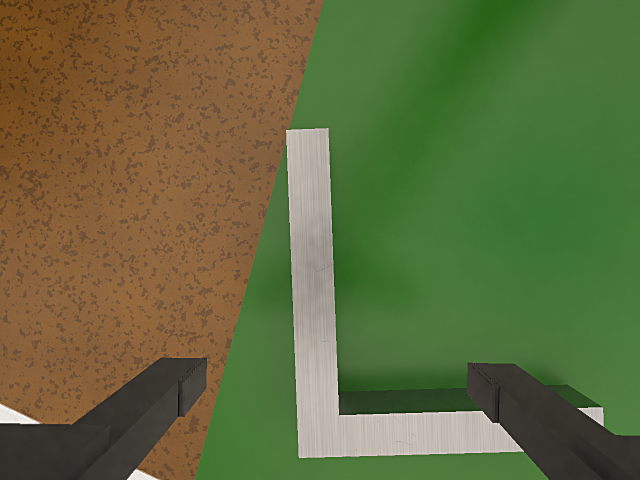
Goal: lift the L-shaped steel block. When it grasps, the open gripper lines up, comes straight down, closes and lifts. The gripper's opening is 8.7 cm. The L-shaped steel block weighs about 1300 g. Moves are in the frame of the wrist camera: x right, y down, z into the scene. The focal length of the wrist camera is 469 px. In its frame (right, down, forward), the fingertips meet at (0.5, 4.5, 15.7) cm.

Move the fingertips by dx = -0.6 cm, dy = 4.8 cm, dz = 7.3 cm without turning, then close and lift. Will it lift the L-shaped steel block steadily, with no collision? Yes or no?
No

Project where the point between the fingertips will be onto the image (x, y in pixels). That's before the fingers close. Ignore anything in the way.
(319, 430)

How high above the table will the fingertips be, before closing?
1.6 cm

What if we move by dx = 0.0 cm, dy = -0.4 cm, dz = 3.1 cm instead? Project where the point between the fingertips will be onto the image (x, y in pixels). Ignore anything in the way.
(333, 343)

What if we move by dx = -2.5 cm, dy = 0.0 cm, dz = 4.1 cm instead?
(273, 347)

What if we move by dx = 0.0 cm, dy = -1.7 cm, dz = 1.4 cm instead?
(334, 318)

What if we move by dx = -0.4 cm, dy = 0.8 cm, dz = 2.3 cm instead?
(324, 377)

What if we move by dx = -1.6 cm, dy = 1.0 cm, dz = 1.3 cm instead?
(290, 391)

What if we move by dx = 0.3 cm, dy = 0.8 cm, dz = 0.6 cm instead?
(345, 392)

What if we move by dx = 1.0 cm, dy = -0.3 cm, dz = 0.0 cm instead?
(365, 367)

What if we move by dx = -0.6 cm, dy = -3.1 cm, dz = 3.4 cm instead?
(318, 274)
